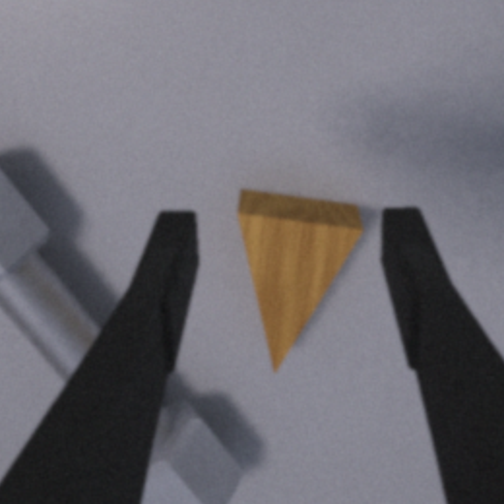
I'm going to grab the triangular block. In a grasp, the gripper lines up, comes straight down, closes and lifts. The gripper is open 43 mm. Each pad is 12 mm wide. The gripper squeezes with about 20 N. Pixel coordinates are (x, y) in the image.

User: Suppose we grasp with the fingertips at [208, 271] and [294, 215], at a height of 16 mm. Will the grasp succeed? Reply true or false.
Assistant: false
